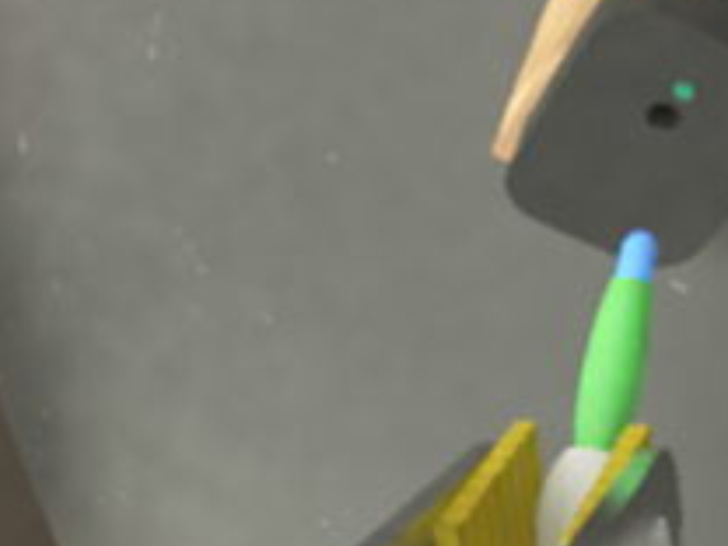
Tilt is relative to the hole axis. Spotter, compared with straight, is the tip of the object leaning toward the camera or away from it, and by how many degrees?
Toward the camera, 12°

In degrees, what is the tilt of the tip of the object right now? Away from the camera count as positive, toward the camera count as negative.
-12°

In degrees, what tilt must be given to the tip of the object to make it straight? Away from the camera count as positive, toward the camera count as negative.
+12°

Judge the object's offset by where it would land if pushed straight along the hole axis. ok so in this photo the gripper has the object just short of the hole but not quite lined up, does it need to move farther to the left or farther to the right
farther to the left

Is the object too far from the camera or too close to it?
Too far from the camera, by 4 mm.

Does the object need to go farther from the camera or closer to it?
Closer to the camera, by 4 mm.
